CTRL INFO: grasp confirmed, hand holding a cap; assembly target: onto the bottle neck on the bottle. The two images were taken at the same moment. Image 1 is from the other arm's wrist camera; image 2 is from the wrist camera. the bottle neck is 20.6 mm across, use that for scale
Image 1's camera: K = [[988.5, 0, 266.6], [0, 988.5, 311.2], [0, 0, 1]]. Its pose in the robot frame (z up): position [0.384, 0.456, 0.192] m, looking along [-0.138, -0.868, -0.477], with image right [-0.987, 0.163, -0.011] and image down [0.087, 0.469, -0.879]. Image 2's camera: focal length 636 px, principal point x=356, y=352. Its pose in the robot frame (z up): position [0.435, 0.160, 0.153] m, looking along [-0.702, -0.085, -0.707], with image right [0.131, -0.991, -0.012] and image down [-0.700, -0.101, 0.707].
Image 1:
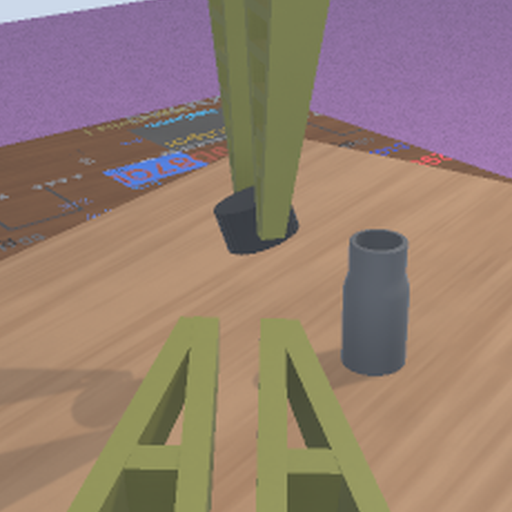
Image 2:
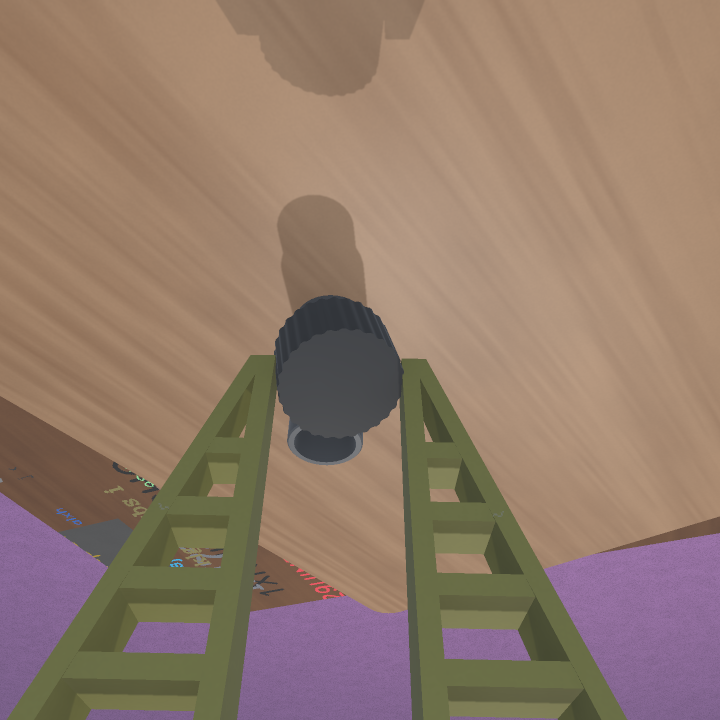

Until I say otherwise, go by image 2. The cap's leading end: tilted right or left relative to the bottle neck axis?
left

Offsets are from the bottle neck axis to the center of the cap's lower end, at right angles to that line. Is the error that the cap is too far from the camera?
No

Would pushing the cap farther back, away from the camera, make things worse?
No

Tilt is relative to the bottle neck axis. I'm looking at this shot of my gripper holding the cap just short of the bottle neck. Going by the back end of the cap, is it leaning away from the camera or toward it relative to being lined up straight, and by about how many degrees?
Toward the camera, 17°

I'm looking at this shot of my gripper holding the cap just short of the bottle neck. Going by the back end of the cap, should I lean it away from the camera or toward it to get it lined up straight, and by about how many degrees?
Away from the camera, 17°

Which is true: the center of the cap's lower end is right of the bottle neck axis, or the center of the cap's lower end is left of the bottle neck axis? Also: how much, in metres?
right, 0.0006 m
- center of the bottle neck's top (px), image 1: x=378, y=240
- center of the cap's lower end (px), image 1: x=263, y=237
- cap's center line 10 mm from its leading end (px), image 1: x=254, y=211
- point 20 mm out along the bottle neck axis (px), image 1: x=381, y=186
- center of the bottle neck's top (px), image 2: x=325, y=444
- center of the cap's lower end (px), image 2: x=332, y=350
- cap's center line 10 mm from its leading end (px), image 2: x=338, y=373
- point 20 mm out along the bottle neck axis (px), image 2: x=321, y=508
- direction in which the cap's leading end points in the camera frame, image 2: [-0.15, -0.47, 0.87]
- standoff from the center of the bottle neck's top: 0.0052 m
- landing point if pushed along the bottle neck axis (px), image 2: x=333, y=334
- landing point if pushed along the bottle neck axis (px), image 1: x=264, y=251

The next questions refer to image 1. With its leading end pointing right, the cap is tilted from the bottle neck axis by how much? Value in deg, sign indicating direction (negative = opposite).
19
